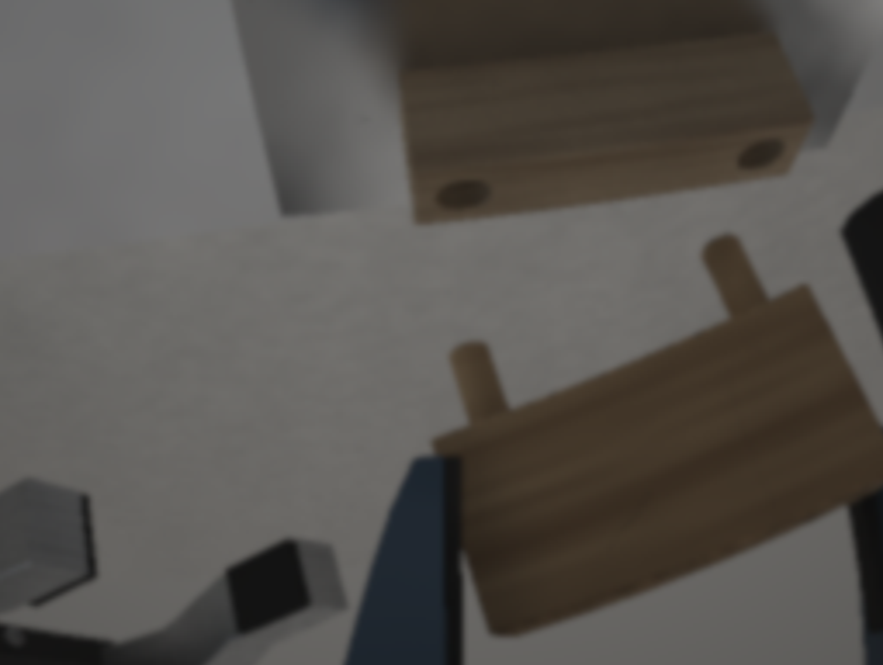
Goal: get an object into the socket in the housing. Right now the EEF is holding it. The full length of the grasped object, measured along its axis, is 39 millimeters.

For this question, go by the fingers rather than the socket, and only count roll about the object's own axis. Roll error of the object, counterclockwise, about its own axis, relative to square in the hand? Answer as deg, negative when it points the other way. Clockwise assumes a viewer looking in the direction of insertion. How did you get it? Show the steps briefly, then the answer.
Across its leading end, its midline runs from (448, 355) to (735, 235)
Square in the fingers, that would run from (441, 337) to (730, 257)
So it's rolled about 18° counterclockwise
=> 18
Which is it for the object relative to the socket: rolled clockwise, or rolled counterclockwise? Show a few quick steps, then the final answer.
Across its leading end, its midline runs from (448, 355) to (735, 235)
Matched to the socket, that would run from (441, 337) to (730, 257)
So it's rolled about 18° counterclockwise
=> Counterclockwise
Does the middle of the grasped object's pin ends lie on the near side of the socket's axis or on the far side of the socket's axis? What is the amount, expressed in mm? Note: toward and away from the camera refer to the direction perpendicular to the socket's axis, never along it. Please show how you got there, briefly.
Leading end at (593, 298), socket at (619, 176)
Gap along the axis ≈ 4.0 mm
Pushed straight in, it lands at (586, 273)
Its miss has a component of 83.4 px to the far side
Scale that way ≈ 3.71 px/mm
Offset = 83.4 / 3.71 = 22.5 mm
=> Far side, 22.5 mm
